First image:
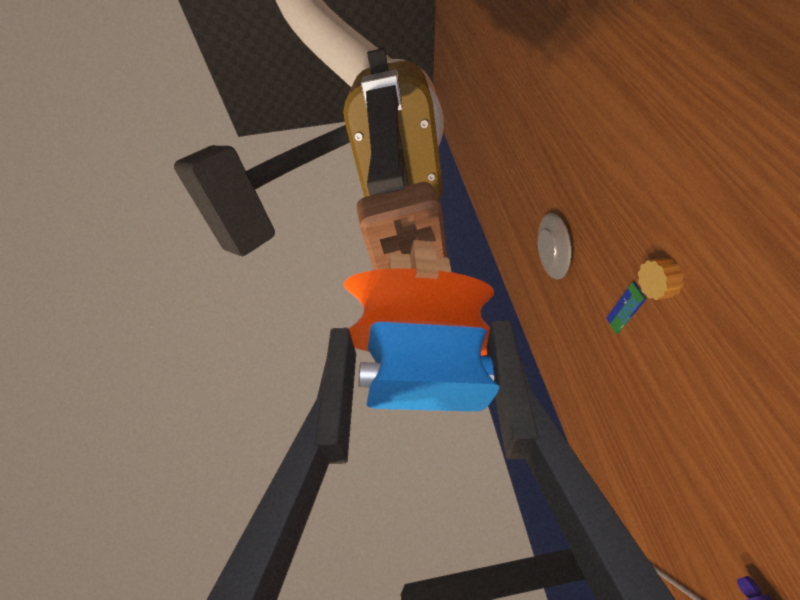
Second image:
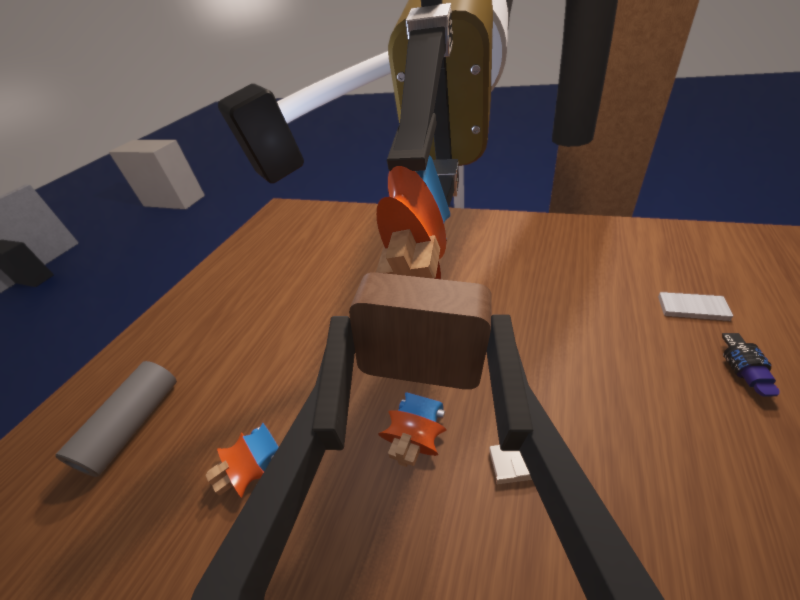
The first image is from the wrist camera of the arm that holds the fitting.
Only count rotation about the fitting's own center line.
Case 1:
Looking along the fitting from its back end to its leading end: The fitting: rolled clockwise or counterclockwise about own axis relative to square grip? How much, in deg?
clockwise, 12°

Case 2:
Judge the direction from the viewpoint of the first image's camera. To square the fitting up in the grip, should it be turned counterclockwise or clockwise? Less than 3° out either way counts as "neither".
counterclockwise

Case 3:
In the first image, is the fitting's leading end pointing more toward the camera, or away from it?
away

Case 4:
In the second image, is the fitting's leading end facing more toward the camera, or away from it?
toward

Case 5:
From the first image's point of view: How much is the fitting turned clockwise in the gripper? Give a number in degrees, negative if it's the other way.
+12
